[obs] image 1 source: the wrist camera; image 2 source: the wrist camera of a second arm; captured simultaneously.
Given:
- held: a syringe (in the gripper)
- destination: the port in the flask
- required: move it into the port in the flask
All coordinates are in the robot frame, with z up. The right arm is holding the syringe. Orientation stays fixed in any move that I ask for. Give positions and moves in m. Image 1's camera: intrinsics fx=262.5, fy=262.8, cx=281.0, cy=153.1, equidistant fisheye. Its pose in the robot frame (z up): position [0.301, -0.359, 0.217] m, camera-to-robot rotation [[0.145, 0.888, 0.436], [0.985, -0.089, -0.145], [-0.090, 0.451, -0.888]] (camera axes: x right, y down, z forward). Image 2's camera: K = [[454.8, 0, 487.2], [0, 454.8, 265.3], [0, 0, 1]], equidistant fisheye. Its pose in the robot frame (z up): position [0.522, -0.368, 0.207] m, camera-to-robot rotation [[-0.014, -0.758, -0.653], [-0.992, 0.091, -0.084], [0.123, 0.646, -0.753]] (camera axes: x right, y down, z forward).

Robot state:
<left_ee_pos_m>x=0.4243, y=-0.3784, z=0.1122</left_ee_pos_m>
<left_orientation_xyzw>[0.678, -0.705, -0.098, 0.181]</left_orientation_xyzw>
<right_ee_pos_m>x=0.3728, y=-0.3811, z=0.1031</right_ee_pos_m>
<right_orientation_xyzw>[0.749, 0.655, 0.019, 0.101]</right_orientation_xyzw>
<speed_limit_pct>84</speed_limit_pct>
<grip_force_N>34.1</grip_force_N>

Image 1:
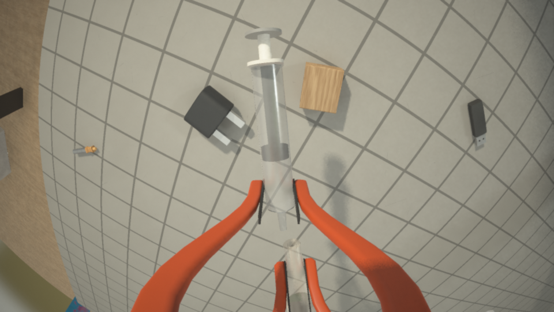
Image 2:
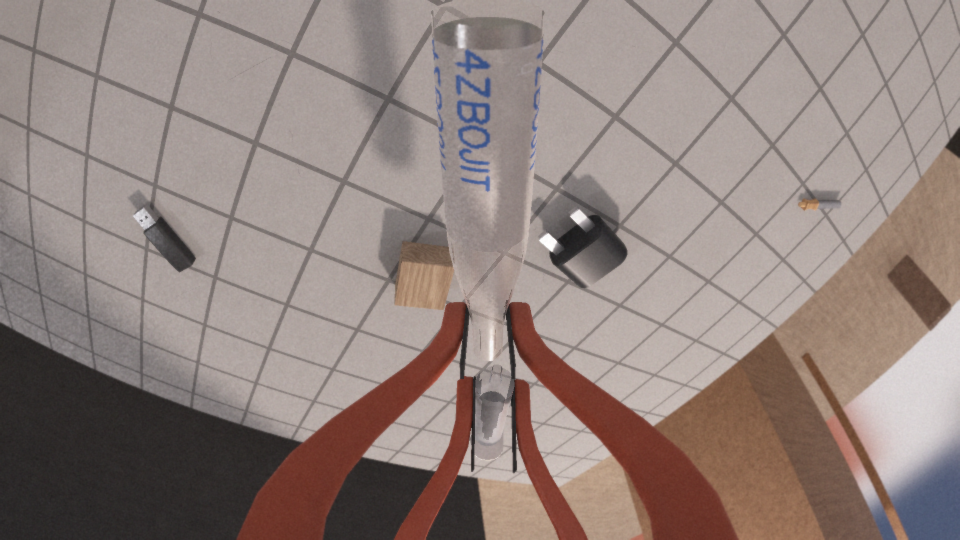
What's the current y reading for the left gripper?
-0.3784

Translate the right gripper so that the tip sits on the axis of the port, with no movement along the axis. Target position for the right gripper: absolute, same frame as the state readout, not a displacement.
x=0.3730, y=-0.3780, z=0.1016
